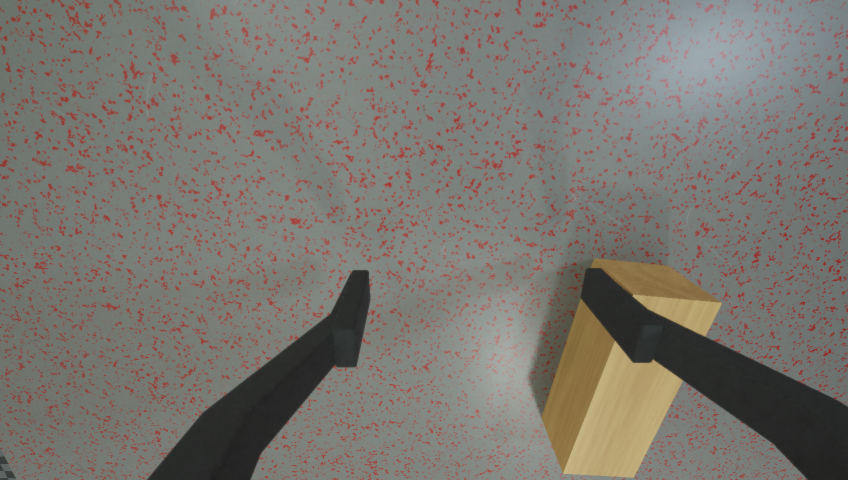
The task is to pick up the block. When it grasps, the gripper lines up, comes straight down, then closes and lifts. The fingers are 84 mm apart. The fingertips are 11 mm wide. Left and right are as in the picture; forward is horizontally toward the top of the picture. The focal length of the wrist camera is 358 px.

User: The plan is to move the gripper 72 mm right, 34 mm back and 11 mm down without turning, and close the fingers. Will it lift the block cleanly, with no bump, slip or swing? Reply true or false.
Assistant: true

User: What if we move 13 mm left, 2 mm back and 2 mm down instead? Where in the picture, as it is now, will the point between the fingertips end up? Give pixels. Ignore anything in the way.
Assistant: [442, 285]

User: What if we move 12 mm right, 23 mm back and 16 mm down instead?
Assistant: [495, 310]

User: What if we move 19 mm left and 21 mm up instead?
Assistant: [432, 316]

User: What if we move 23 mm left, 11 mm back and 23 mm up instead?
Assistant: [420, 345]

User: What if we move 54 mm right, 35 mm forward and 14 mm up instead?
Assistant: [655, 209]

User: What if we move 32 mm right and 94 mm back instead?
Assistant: [531, 449]
